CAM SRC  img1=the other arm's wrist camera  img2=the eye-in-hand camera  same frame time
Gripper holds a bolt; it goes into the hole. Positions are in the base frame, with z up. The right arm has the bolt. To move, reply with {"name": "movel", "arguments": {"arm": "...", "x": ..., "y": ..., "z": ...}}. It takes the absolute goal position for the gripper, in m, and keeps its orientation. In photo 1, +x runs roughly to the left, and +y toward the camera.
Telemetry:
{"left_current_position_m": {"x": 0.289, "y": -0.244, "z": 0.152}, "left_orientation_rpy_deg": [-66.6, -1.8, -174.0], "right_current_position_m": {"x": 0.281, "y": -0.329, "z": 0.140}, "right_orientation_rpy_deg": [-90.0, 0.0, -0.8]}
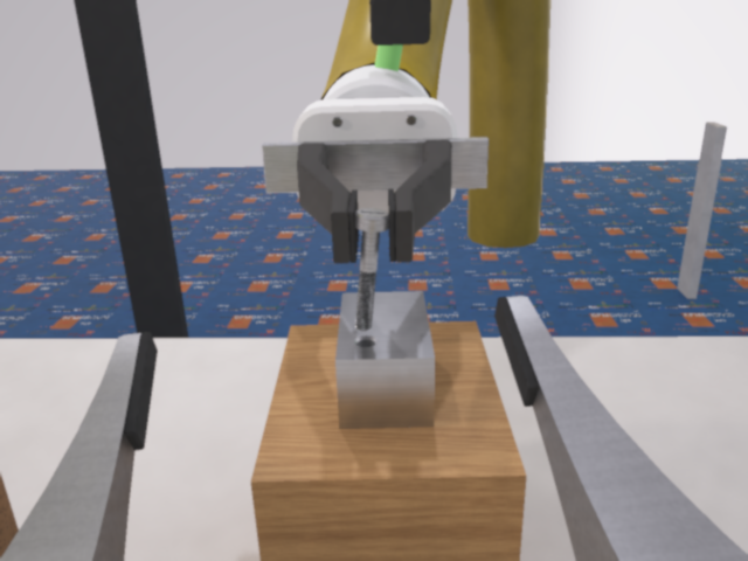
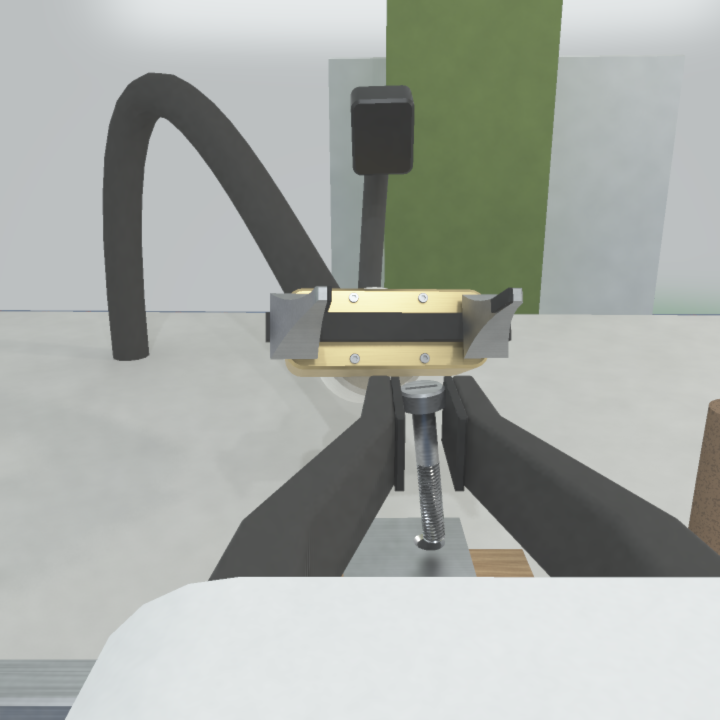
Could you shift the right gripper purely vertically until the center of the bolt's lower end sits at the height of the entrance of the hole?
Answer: {"name": "movel", "arguments": {"arm": "right", "x": 0.281, "y": -0.329, "z": 0.136}}
